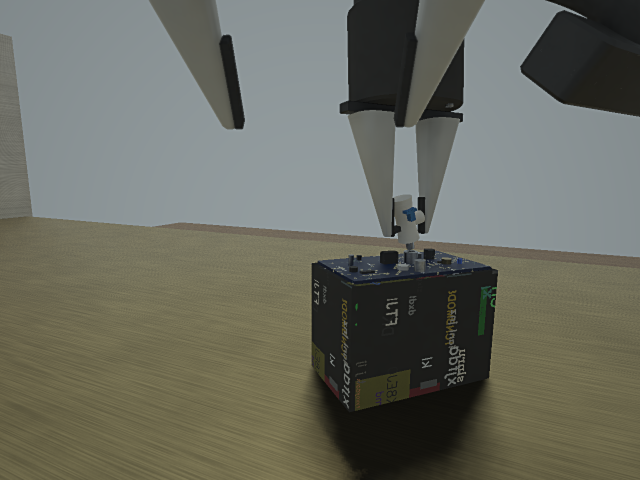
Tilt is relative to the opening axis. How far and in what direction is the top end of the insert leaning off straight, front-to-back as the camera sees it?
12.8° toward the camera

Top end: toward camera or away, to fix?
away

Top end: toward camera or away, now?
toward

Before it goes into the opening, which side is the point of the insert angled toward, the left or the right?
It's angled toward the right.

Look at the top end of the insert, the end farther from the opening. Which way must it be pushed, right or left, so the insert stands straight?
Right
